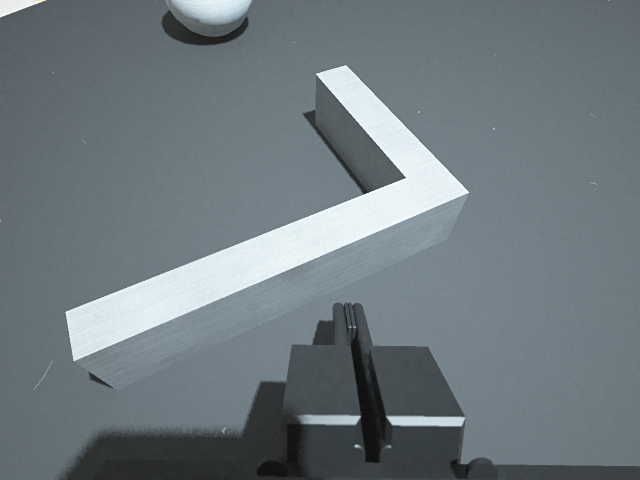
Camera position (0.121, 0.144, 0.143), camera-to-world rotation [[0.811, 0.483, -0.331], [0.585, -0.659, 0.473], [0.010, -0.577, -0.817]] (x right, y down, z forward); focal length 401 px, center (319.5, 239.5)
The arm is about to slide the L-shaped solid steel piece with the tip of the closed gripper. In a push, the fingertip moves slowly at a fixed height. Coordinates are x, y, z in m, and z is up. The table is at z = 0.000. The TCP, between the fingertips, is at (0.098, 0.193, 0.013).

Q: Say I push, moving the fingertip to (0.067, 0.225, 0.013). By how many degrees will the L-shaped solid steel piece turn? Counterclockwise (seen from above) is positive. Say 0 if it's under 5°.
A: 0

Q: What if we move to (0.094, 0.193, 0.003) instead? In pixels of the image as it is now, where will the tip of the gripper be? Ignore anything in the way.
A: (334, 337)

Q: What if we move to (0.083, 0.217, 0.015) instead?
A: (347, 259)

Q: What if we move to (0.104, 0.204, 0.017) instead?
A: (379, 313)
